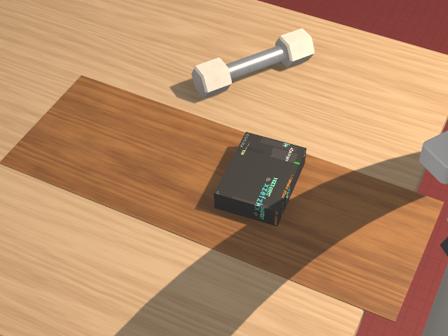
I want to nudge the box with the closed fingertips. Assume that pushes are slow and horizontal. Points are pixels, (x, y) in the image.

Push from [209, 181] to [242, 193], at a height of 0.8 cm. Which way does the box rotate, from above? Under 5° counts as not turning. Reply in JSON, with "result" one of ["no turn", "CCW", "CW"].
{"result": "CCW"}
